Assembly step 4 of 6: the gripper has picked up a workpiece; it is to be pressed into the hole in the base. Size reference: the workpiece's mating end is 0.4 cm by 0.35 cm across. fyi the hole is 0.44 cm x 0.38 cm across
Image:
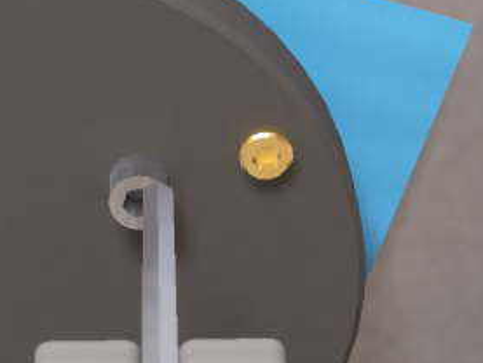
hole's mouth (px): (139, 203)
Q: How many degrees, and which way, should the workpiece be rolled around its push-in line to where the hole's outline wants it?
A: 17° clockwise.
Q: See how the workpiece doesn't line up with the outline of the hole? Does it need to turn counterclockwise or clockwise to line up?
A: clockwise
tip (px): (157, 195)
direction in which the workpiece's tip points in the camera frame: [-0.01, -0.60, 0.80]
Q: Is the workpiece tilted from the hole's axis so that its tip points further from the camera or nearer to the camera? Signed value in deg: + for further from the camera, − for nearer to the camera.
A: 1
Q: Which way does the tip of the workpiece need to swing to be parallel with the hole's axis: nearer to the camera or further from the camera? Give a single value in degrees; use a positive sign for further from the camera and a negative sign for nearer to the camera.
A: -1
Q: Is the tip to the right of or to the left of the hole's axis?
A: right
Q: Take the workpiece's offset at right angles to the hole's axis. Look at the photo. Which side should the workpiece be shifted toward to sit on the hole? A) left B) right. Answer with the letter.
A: A
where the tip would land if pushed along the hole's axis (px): (156, 141)
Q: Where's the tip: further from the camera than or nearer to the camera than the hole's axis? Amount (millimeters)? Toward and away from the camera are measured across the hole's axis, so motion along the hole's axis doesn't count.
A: nearer, 8.2 mm
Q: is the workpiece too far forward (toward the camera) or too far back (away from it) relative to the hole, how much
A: too far forward, 8.2 mm
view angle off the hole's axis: 29 degrees
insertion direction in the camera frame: [-0.02, -0.61, 0.79]
